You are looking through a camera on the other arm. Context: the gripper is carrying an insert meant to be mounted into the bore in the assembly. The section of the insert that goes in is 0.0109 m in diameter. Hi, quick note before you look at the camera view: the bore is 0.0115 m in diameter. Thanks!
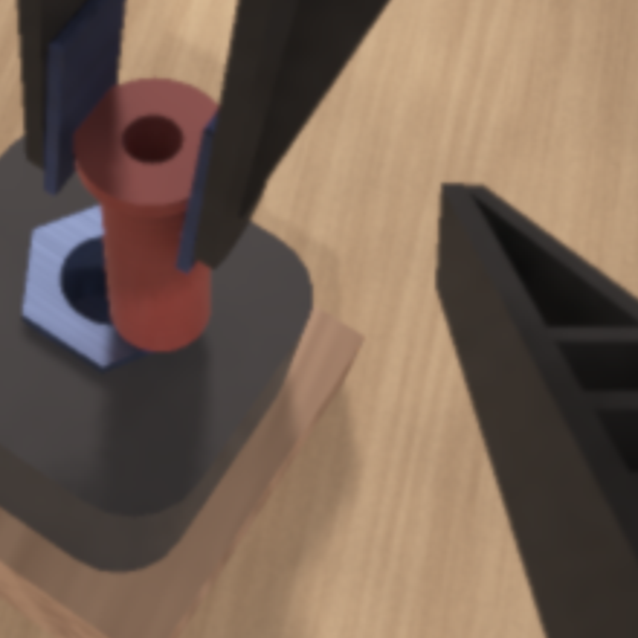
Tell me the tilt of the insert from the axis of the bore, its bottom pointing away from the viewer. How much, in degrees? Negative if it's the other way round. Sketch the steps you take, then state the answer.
If it were straight, the insert would be seen about 28° from end-on
It's seen about 30° from end-on
Its tail end leans 30 - 28 = 2° away from the viewer, so its bottom points toward the viewer
=> -2

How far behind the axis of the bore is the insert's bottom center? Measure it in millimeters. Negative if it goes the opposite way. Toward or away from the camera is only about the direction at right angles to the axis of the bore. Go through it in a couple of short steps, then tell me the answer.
Bottom at (160, 306), bore at (110, 279)
Gap along the axis ≈ 1.5 mm
Pushed straight in, it lands at (159, 313)
Its miss has a component of 24.4 px toward the viewer
Scale that way ≈ 8.02 px/mm
Offset = 24.4 / 8.02 = 3.0 mm
=> -3.0
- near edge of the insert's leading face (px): (152, 350)
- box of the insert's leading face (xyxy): [110, 264, 210, 350]
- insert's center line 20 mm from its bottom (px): (155, 203)
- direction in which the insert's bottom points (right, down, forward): [0.01, 0.61, 0.79]
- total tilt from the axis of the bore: 8°
